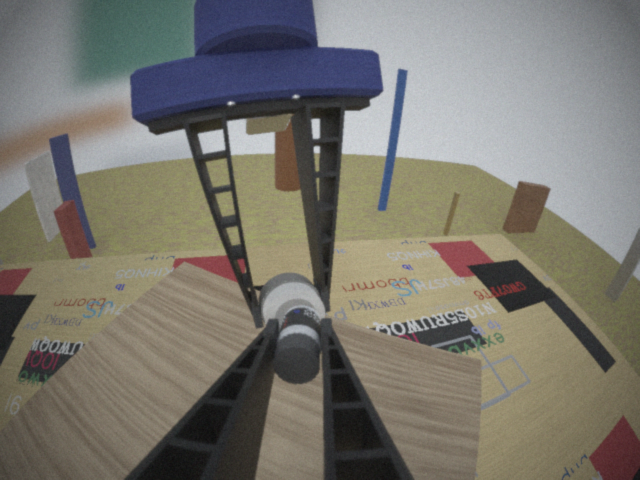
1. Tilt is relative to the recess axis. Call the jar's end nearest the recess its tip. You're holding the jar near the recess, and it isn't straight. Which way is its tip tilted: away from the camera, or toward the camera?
away
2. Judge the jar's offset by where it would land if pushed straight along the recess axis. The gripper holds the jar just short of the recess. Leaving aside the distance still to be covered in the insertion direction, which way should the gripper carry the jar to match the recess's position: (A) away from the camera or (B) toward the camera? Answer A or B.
A
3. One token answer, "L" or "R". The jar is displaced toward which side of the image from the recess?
R
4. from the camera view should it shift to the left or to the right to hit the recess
to the left
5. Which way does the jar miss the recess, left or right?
right
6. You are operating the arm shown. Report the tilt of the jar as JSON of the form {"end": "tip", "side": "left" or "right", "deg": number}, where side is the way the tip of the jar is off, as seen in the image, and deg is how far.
{"end": "tip", "side": "right", "deg": 14}
